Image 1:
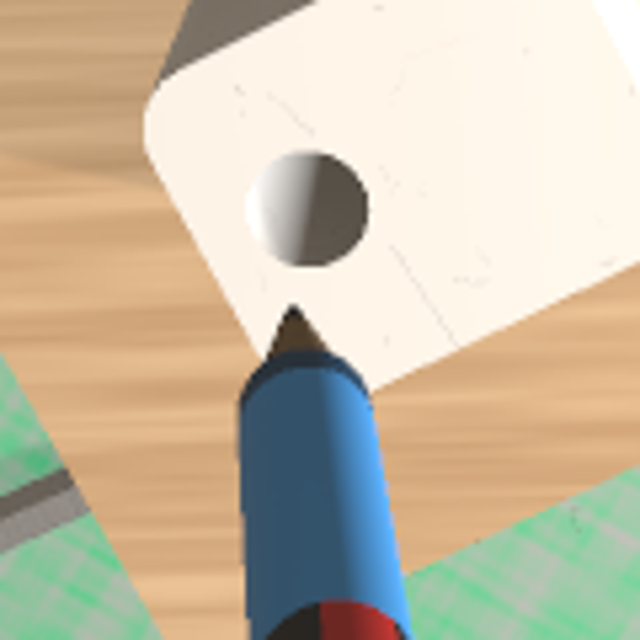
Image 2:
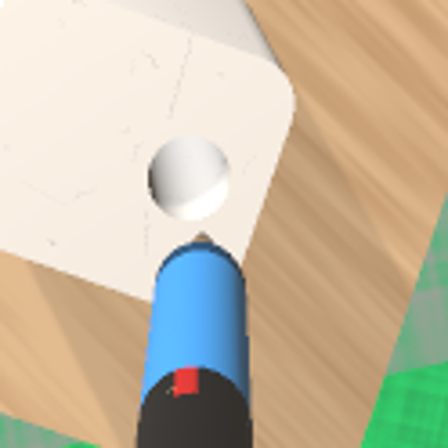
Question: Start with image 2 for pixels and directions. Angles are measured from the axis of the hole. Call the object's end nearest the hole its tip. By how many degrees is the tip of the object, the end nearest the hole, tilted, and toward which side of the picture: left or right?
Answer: 5° to the right
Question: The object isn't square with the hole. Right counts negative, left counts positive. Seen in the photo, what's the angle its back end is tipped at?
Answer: 5°
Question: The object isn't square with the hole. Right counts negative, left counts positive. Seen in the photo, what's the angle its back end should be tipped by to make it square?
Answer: -5°
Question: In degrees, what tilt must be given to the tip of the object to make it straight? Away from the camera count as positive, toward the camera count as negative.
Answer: -6°
